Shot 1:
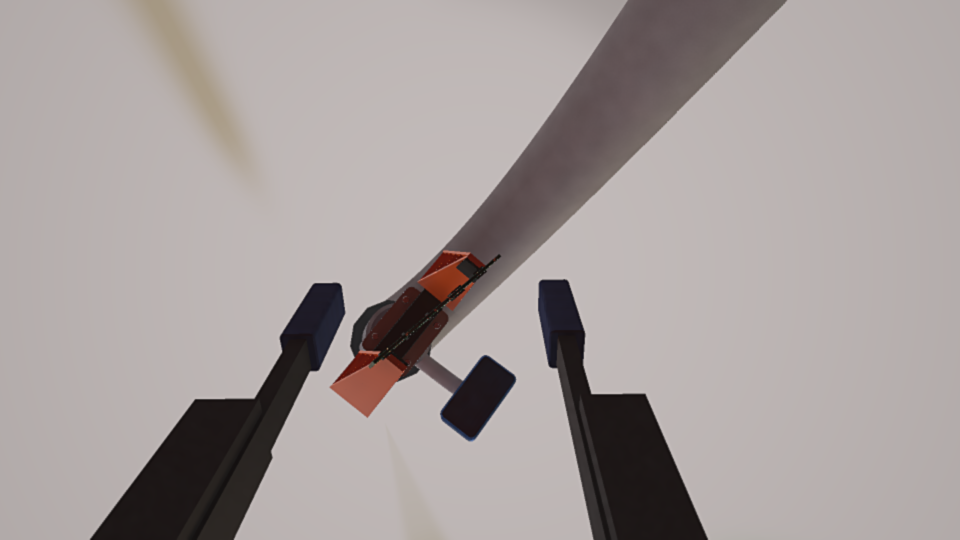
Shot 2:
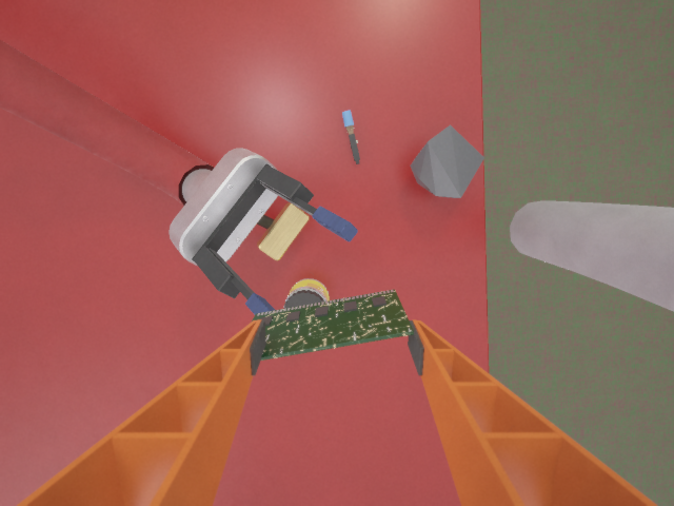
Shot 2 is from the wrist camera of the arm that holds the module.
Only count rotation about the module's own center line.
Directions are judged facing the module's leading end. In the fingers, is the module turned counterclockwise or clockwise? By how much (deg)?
Clockwise, 11°
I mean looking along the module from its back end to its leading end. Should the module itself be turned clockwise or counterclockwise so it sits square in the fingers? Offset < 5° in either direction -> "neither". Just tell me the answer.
Clockwise
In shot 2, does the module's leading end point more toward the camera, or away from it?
Away
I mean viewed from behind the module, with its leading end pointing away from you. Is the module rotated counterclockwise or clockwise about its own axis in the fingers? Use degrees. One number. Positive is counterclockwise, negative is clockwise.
11
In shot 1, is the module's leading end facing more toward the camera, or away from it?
Toward
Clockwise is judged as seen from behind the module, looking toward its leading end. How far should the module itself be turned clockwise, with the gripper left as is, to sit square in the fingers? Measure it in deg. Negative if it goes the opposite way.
11
